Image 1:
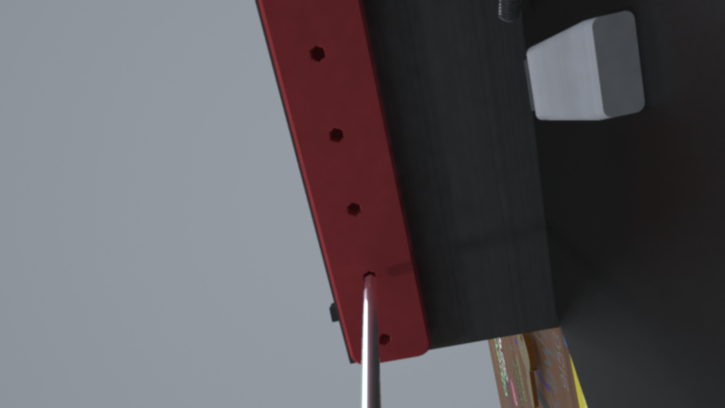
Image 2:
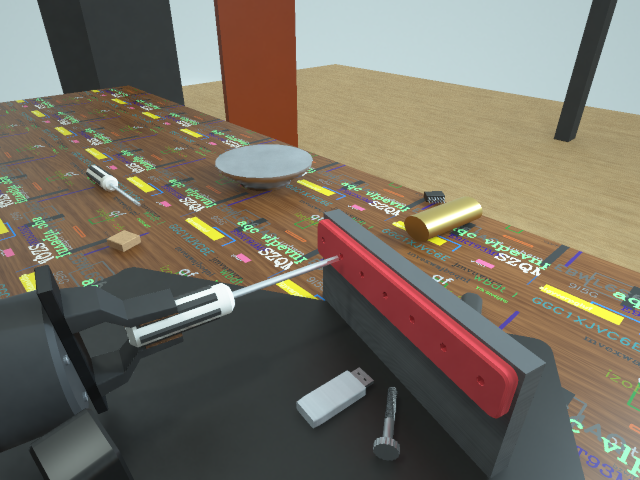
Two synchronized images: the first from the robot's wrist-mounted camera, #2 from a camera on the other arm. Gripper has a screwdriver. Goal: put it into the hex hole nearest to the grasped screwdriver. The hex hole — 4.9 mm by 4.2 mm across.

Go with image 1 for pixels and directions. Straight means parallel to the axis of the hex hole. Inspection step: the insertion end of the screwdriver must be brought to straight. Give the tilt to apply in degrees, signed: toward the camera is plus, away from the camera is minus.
3°
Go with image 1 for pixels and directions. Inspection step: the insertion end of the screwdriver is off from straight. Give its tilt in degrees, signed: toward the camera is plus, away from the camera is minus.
-3°
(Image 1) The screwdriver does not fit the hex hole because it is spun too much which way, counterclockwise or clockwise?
clockwise
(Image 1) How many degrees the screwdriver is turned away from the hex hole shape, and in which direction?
12° clockwise
